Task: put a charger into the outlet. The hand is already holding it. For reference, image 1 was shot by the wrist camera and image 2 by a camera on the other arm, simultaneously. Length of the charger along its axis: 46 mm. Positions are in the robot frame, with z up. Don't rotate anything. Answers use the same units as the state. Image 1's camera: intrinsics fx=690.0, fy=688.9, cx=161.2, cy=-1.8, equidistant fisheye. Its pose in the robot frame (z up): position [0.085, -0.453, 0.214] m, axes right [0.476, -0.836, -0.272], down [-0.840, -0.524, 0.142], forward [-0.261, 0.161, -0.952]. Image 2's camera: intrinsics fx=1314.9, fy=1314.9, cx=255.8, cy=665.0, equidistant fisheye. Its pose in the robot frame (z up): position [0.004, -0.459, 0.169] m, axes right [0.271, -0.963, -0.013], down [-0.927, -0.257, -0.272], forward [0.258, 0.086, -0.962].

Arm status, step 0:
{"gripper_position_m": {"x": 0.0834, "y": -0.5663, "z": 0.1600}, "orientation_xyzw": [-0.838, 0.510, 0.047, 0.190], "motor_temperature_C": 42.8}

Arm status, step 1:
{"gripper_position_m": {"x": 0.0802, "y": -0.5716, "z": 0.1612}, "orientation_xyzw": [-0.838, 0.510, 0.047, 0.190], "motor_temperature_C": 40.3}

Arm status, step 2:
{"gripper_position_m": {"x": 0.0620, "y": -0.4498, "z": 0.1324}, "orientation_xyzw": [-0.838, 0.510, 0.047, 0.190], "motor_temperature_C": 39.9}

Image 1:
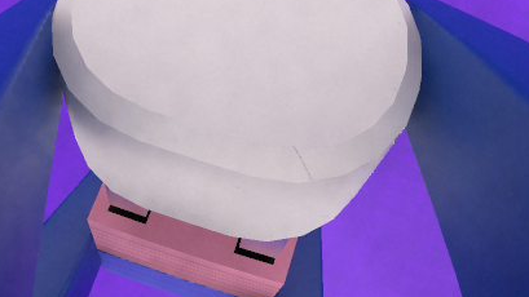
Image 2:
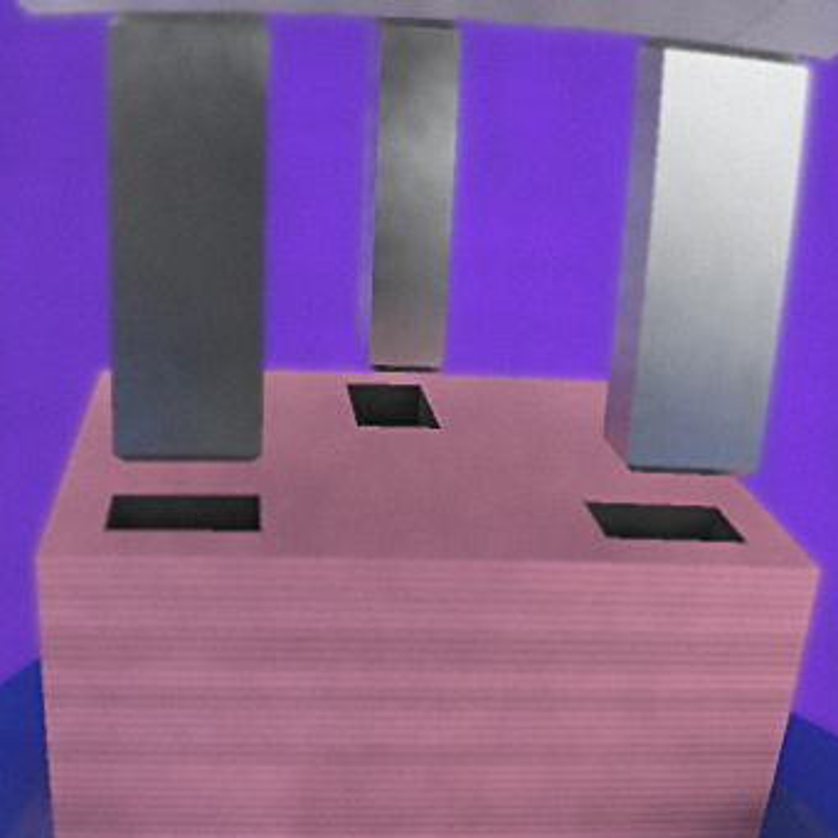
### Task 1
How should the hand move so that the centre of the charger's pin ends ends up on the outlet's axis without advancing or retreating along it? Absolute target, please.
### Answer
{"x": 0.0619, "y": -0.4496, "z": 0.1324}
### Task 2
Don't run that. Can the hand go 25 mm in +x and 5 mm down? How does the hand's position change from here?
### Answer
{"x": 0.0250, "y": 0.0000, "z": -0.0050}
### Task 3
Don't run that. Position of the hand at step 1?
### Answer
{"x": 0.0802, "y": -0.5716, "z": 0.1612}
